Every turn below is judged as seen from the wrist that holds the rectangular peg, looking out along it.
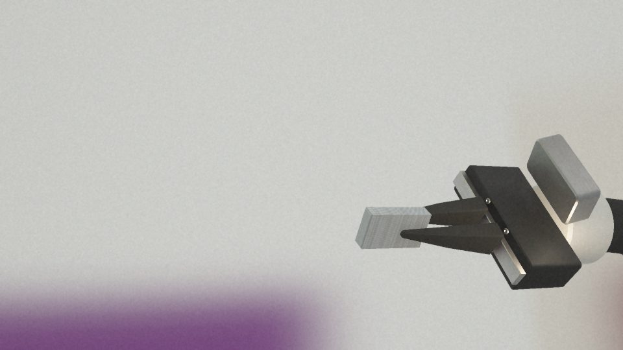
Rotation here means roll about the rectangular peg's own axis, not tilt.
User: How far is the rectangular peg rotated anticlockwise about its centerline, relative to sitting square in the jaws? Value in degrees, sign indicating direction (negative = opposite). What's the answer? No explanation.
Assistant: -16.5
